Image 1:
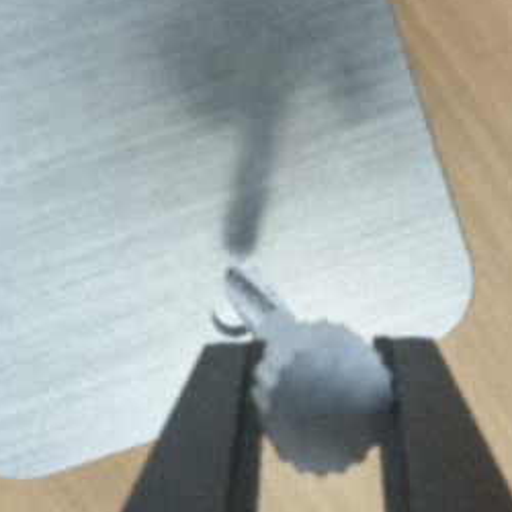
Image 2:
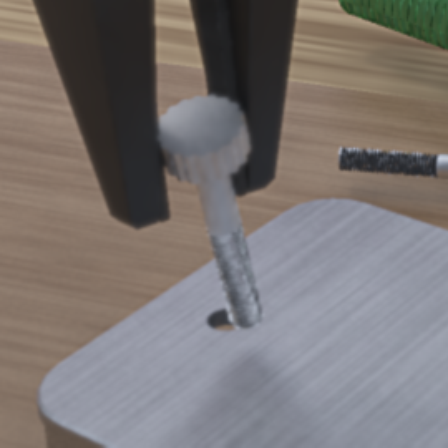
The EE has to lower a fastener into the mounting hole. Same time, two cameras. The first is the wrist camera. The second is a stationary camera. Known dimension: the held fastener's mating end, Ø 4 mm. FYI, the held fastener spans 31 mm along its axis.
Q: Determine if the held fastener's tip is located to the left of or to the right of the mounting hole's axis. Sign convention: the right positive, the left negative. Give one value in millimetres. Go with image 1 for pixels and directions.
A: 0

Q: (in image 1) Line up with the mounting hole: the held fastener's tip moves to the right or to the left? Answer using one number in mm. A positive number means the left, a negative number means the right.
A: 0
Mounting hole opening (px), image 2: (226, 319)
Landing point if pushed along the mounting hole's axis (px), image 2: (248, 342)
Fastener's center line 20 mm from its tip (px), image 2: (217, 198)

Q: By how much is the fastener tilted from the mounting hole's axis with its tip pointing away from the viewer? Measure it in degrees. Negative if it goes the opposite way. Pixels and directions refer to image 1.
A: 11
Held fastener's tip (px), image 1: (239, 279)
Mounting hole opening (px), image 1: (235, 315)
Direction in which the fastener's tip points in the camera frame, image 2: [0.13, 0.75, 0.64]
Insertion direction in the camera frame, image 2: [0.03, 0.91, 0.41]
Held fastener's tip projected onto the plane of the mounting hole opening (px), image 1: (240, 264)
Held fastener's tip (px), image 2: (246, 317)
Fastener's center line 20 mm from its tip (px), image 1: (290, 350)

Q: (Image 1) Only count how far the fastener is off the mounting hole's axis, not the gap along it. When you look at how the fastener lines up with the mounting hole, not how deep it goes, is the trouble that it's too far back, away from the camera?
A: No

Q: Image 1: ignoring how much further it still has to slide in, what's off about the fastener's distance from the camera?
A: it's too close

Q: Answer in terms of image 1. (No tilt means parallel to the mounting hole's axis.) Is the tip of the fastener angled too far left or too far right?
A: Too far left
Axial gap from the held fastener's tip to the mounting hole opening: 3 mm
